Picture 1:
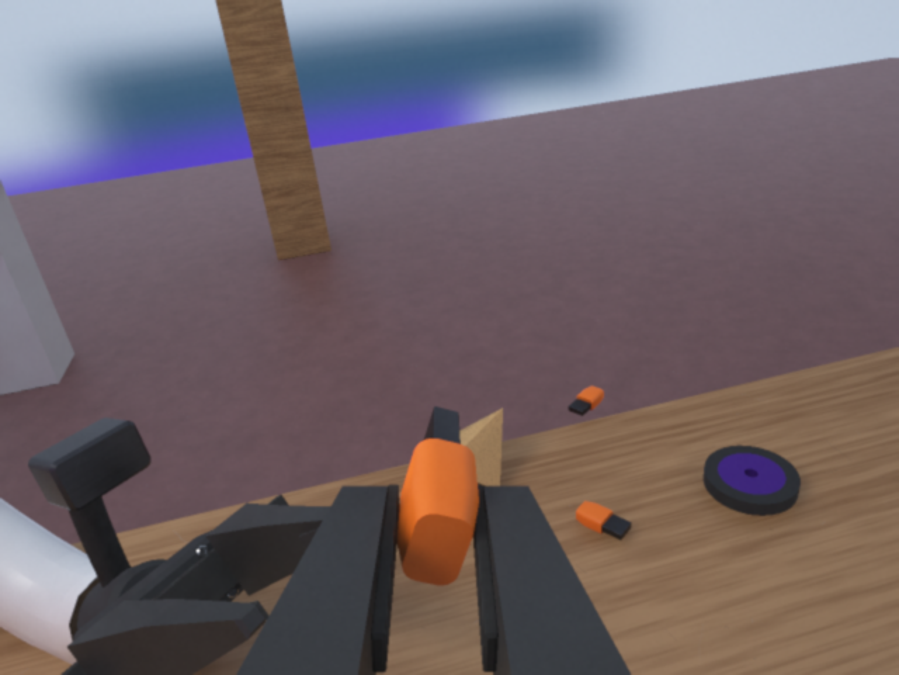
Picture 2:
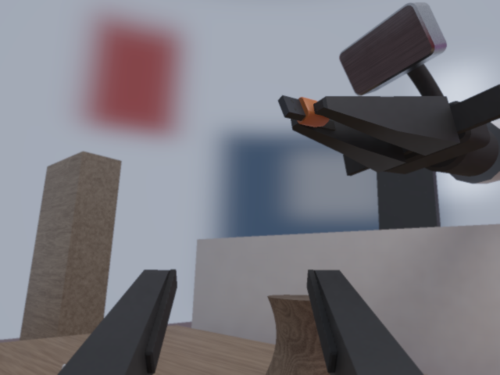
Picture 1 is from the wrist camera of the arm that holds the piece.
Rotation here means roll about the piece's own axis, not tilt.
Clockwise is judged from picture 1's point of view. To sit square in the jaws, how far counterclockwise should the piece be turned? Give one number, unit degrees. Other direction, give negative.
15
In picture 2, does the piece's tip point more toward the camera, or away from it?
Toward
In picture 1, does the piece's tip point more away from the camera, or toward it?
Away
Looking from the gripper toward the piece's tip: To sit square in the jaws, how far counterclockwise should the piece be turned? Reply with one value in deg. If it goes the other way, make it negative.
15
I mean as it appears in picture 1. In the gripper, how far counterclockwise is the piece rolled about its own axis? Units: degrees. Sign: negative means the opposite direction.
-15
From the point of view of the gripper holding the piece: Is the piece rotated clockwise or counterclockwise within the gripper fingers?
Clockwise
